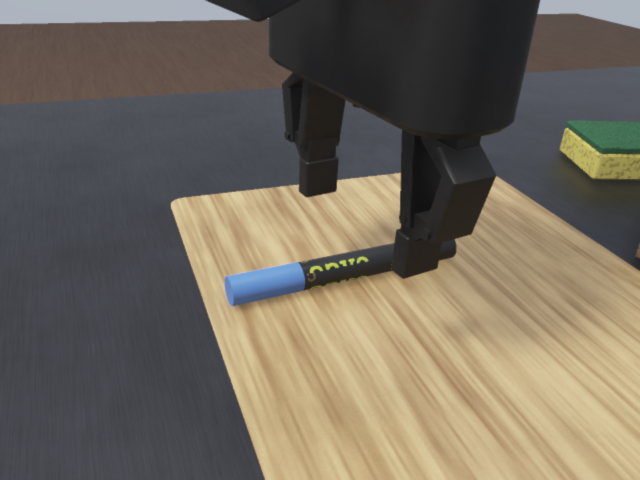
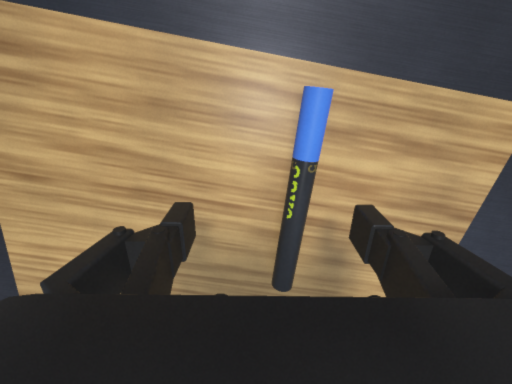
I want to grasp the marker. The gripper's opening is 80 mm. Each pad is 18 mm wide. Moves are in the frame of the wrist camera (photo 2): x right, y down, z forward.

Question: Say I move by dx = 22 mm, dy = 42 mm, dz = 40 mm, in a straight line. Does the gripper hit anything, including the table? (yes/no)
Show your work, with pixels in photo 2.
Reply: Path of the gripper's tip: (273, 220) to (301, 277)
Height above the table: 45 mm to 25 mm
Nothing is in the way.
Answer: no

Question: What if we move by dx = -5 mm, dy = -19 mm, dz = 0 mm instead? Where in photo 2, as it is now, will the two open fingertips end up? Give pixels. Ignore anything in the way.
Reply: (184, 182) and (341, 184)

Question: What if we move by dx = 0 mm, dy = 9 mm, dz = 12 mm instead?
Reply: (200, 233) and (342, 235)

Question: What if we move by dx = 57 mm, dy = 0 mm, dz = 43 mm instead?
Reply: (293, 212) and (410, 214)
